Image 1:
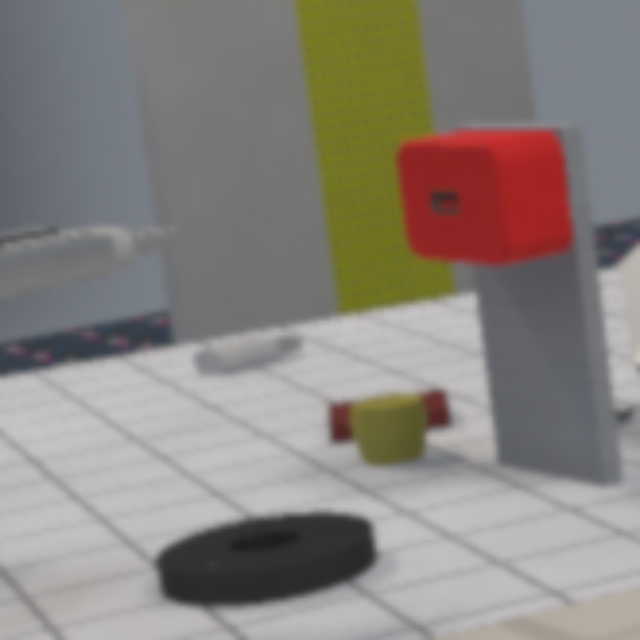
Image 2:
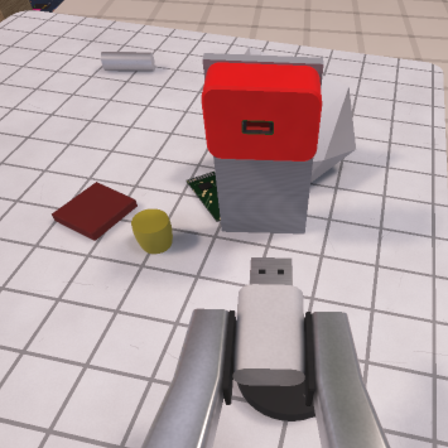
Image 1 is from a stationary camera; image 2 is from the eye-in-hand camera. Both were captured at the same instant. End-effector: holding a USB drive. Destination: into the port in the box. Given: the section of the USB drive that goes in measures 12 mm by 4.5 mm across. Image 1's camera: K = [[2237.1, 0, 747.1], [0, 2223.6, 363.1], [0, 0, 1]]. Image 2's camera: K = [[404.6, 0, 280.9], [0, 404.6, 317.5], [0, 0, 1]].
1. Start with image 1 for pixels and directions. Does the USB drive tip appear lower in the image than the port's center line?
No

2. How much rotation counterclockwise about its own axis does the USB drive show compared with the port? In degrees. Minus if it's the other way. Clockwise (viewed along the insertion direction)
0

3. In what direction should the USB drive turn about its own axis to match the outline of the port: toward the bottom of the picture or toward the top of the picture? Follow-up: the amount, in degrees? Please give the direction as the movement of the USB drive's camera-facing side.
0 deg

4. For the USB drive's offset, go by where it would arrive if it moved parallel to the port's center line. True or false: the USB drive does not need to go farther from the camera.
False
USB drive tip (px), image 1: (166,237)
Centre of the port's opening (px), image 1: (444,202)
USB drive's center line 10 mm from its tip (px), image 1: (125,244)
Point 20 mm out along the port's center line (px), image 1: (377,215)
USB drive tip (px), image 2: (271,262)
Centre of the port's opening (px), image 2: (257,127)
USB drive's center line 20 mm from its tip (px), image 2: (270,318)
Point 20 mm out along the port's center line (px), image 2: (256,155)
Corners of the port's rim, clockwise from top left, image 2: (242,121), (273,122), (272,133), (243,132)
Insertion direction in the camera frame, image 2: [0.00, -0.82, 0.57]
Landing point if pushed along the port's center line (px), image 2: (274,116)
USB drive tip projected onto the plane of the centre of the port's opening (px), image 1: (457,184)
